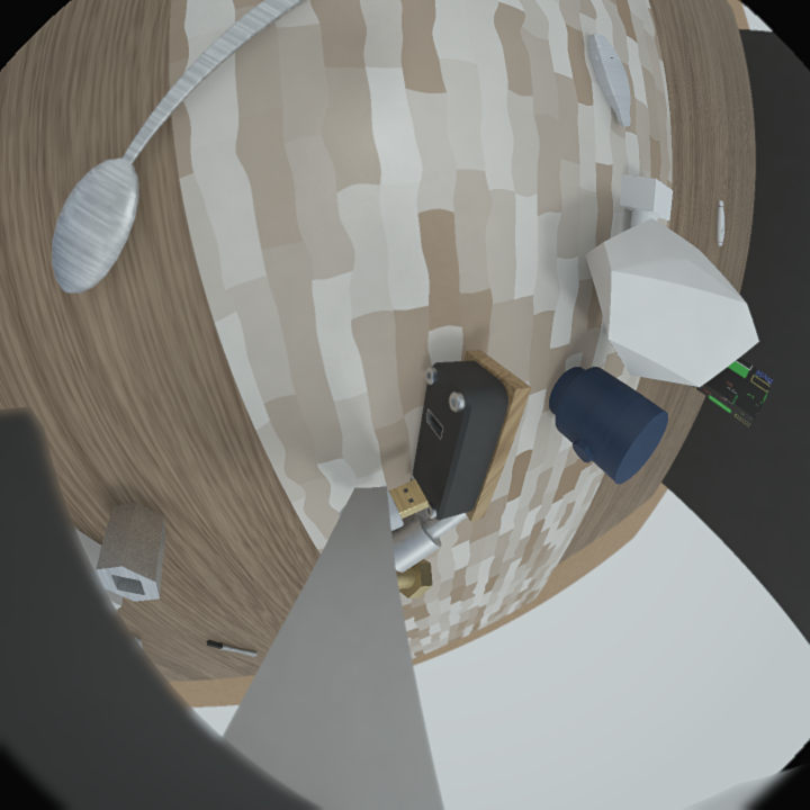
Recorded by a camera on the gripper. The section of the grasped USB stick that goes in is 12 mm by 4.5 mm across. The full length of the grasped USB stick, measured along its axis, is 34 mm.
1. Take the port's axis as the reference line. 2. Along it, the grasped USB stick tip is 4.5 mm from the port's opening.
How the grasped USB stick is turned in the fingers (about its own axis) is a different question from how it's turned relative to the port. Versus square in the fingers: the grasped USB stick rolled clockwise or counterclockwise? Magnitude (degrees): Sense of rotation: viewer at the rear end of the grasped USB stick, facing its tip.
Clockwise, 27 degrees
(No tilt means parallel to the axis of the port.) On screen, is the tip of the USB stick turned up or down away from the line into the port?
up
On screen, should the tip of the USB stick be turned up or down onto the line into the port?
down
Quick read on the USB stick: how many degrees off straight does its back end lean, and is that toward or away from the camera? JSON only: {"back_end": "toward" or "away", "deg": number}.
{"back_end": "away", "deg": 13}
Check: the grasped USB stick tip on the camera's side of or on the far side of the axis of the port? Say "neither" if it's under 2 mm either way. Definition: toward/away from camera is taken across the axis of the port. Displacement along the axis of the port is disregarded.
Far side
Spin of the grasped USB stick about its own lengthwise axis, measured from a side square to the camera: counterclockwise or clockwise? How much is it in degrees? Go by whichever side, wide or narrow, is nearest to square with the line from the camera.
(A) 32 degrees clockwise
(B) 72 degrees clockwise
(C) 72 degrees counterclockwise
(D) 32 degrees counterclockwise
D
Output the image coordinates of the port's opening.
(434, 423)
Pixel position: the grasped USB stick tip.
(422, 492)
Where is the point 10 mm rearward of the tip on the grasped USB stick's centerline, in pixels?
(399, 502)
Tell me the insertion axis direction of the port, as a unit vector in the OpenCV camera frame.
[0.92, -0.10, 0.37]
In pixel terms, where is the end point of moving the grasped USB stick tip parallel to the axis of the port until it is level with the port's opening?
(432, 490)
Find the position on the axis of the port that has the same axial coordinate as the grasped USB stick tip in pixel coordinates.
(423, 425)
